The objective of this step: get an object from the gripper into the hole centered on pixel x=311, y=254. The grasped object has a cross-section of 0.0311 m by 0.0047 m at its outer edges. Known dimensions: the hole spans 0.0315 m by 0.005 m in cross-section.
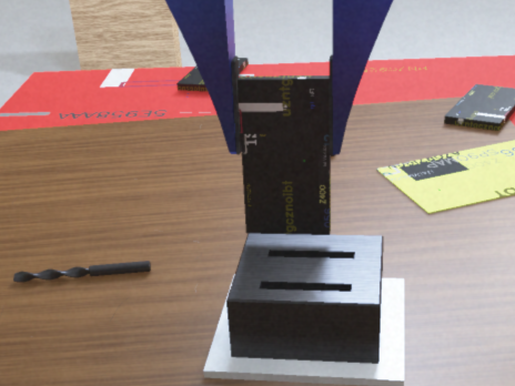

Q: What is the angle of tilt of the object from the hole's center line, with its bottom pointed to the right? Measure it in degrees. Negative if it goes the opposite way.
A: -1

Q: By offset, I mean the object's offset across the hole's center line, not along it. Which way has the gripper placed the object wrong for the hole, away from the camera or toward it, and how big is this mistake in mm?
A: Away from the camera, 9.8 mm.

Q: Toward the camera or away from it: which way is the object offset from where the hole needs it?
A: Away

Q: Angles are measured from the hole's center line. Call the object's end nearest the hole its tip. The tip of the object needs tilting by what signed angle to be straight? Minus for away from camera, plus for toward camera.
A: -3°

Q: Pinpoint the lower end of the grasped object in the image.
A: (288, 231)

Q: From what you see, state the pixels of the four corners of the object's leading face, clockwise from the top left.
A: (248, 228), (330, 230), (329, 235), (246, 233)

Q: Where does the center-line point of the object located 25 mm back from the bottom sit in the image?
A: (286, 168)

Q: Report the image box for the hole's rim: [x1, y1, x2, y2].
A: [267, 249, 355, 258]

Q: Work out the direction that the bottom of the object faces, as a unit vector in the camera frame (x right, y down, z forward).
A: [0.05, 0.87, 0.49]

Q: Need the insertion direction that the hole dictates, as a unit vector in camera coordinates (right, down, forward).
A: [0.06, 0.84, 0.54]

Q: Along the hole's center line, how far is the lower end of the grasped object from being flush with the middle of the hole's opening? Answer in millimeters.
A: 4.3 mm

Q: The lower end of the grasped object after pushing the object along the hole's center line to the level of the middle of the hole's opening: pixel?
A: (288, 241)

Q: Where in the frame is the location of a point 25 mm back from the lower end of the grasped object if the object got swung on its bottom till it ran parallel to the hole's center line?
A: (285, 170)

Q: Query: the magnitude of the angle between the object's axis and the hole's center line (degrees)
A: 3
